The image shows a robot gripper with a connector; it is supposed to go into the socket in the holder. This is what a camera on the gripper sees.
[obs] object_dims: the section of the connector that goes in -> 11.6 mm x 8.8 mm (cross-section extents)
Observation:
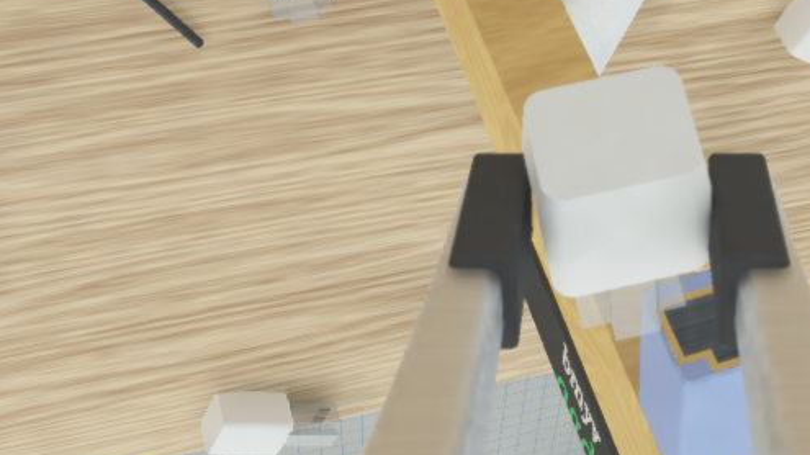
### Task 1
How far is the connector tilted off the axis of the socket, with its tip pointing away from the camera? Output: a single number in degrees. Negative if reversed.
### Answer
12
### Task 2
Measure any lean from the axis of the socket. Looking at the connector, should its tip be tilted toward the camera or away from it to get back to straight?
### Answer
toward
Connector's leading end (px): (627,291)
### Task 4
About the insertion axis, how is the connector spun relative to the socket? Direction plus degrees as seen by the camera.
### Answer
CW 8°
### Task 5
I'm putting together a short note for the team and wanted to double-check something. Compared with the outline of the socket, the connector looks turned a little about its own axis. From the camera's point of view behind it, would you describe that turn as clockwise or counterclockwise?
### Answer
Clockwise
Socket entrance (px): (721,317)
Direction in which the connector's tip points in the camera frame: [0.04, 0.44, 0.90]
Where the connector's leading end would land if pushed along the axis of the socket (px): (626,350)
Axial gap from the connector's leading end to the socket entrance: 12.0 mm
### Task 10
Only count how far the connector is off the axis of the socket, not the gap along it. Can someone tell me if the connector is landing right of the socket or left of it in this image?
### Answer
It's landing left of it.
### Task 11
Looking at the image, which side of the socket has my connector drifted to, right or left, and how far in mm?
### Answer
Left, 10.9 mm
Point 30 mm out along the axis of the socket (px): (739,151)
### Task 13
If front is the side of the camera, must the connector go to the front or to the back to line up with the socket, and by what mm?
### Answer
To the back, 5.5 mm.
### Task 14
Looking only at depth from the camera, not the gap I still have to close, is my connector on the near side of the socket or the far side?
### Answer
It's on the near side.
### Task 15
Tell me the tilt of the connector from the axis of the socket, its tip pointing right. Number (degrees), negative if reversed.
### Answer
2
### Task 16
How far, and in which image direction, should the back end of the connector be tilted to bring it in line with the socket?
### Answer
2° to the right
